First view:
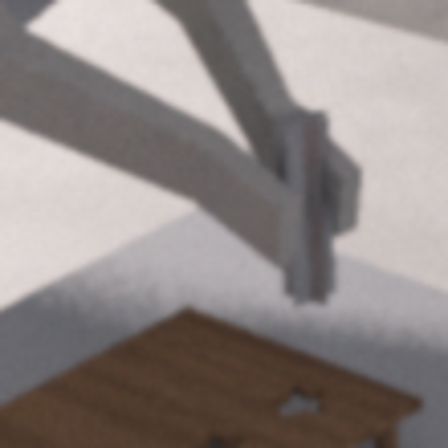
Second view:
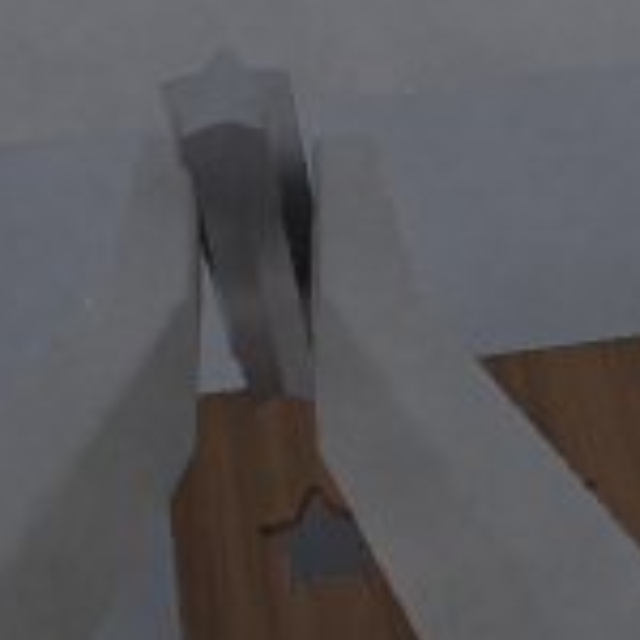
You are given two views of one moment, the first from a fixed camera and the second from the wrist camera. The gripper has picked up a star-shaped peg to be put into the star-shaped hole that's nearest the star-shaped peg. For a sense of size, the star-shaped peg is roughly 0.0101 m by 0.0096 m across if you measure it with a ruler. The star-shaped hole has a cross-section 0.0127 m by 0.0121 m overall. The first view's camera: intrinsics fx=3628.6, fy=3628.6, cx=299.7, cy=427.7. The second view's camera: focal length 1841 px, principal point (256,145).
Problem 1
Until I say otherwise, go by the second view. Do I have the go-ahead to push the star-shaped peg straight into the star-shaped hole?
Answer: No. Swing the star-shaped peg's top 4 deg to the right, pivoting on its leading end. Turn it 7 deg anticlockwise, as seen from its top. Move the star-shaped peg 2.1 mm to the right and 4.4 mm toward the viewer. Then guide it straight in.
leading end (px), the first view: (310,296)
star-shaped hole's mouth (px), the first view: (298,400)
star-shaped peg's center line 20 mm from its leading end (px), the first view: (305,199)
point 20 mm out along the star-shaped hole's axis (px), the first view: (288,308)
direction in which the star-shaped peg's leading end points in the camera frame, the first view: [0.04, 0.90, 0.44]
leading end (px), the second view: (285,366)
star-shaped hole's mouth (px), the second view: (322,538)
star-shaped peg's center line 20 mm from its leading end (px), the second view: (254,229)
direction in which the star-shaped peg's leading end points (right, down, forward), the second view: [0.14, 0.66, 0.74]
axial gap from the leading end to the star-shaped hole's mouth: 23.2 mm
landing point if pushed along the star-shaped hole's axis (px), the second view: (297,501)
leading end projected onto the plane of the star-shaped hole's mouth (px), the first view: (321,403)
